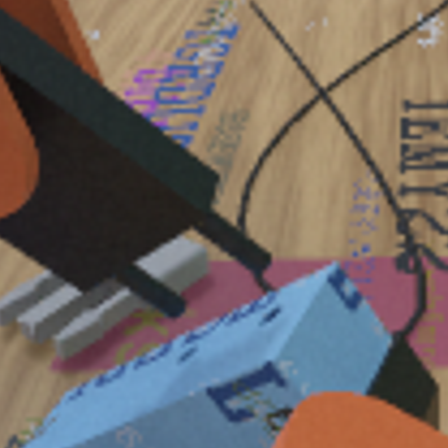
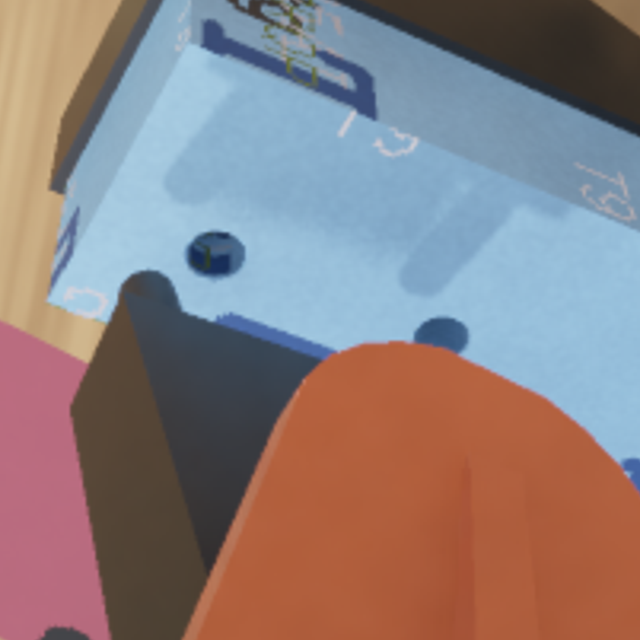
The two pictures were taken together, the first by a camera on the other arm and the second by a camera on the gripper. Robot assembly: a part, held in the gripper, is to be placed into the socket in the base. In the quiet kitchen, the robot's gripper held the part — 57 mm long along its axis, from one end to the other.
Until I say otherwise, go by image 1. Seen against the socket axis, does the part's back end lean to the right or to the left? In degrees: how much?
Left, 14.6°
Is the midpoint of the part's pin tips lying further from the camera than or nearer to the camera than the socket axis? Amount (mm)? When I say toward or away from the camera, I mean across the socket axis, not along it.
Nearer, 3.8 mm
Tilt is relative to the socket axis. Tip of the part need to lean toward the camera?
Yes
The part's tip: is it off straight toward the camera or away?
Away, by 14.8°.
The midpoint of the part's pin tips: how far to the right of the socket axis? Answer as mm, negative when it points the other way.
3.9
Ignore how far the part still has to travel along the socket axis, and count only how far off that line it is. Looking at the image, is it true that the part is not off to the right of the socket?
No
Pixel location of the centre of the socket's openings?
(227, 335)
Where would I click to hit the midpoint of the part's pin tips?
(221, 288)
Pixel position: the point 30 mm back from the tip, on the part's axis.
(76, 185)
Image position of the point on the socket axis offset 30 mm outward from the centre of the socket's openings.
(115, 193)
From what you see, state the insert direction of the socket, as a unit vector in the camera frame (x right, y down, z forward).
[0.57, 0.72, 0.39]
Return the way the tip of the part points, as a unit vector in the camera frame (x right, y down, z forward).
[0.67, 0.45, 0.59]
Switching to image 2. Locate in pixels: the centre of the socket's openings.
(331, 299)
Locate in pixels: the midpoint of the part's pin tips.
(271, 337)
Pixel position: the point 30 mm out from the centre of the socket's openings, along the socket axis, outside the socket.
(347, 581)
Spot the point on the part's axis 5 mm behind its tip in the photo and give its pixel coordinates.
(283, 362)
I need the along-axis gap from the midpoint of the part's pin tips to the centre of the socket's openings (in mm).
7.8 mm
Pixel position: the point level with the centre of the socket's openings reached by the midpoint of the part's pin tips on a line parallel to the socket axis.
(270, 274)
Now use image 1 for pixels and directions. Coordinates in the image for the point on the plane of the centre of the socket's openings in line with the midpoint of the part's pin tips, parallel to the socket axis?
(249, 325)
